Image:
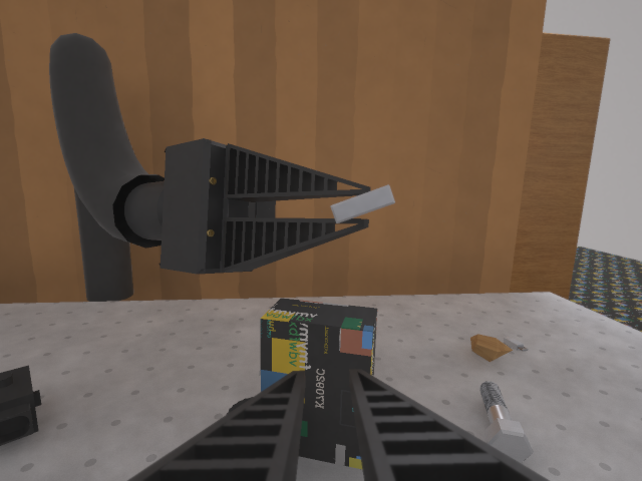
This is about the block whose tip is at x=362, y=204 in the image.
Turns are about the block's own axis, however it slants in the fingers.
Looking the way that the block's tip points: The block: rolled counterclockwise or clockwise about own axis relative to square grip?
Clockwise
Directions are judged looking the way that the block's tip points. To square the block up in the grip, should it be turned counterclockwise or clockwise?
Counterclockwise
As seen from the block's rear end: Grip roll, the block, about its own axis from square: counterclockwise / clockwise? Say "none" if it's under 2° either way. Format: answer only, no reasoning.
Clockwise
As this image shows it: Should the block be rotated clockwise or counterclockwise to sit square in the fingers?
Clockwise
